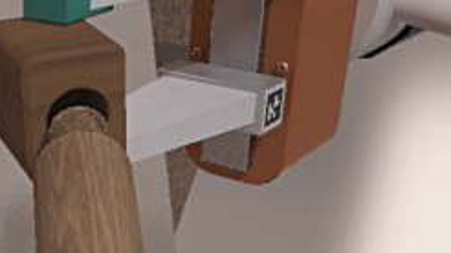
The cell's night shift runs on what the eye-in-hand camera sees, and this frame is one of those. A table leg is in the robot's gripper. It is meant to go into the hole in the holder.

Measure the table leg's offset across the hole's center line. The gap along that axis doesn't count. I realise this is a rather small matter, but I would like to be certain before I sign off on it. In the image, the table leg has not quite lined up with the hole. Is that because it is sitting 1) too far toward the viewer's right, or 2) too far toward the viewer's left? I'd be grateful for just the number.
2

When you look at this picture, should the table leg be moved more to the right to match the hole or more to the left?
right

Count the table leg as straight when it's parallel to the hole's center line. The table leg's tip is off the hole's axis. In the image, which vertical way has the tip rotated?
Up

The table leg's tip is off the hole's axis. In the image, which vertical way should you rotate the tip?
Down

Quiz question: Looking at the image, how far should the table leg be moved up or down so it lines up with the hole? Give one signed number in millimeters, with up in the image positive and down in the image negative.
+1.2 mm

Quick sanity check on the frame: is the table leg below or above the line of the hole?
Below

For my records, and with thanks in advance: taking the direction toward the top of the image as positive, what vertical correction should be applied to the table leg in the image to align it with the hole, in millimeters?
+1.2 mm

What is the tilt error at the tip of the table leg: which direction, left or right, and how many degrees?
Right, 17°

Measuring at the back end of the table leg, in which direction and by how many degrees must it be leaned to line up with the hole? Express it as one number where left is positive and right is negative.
-17°

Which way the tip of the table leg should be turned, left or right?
It should be turned to the left.
